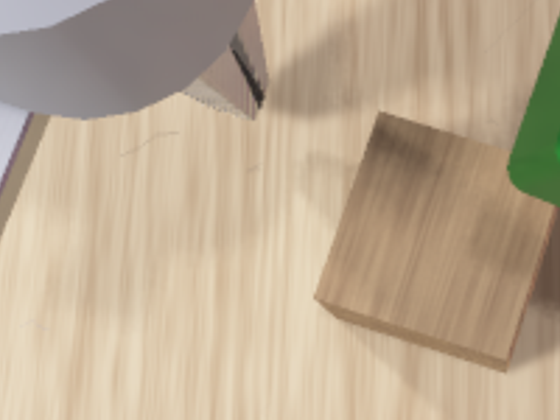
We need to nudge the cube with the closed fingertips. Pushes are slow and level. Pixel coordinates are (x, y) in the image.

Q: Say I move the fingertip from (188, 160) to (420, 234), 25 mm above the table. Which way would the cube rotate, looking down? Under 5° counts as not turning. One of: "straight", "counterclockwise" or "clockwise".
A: straight
